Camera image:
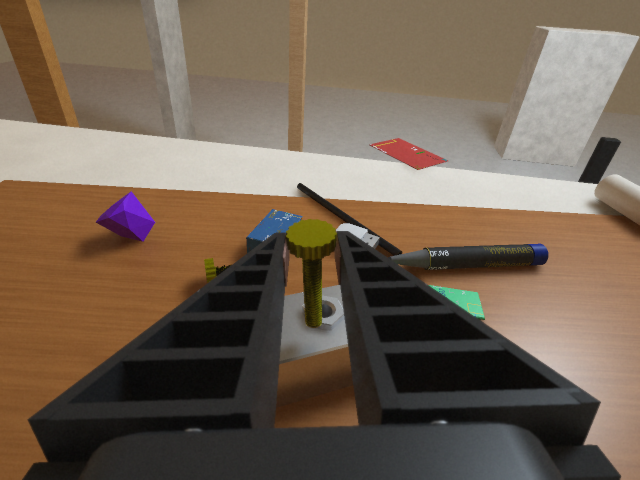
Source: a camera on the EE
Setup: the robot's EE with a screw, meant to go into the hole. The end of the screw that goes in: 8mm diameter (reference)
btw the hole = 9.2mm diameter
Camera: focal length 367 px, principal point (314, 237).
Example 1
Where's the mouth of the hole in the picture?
(323, 308)

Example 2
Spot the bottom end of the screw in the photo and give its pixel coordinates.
(313, 321)

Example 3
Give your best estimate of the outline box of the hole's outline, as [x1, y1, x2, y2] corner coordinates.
[314, 302, 332, 315]

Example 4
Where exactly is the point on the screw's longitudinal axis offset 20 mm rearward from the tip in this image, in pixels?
(312, 289)

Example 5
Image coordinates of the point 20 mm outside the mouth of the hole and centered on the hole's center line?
(326, 278)

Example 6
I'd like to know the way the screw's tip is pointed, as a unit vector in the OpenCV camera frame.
[0.02, 0.82, 0.57]

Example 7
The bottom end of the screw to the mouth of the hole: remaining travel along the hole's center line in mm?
8 mm

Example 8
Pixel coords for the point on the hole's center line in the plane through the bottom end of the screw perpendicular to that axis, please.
(324, 297)

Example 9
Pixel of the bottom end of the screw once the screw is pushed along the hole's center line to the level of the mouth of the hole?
(312, 333)

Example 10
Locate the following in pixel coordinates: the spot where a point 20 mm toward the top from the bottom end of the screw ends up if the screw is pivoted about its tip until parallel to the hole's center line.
(316, 289)

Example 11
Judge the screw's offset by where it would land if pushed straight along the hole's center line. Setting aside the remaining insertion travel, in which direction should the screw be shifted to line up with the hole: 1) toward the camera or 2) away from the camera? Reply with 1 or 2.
2

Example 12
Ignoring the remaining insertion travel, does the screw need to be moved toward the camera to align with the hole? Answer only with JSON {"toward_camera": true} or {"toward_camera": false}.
{"toward_camera": false}

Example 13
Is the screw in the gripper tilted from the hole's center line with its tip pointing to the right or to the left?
right

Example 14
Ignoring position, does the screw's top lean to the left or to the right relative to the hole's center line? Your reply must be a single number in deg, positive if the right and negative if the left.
-4
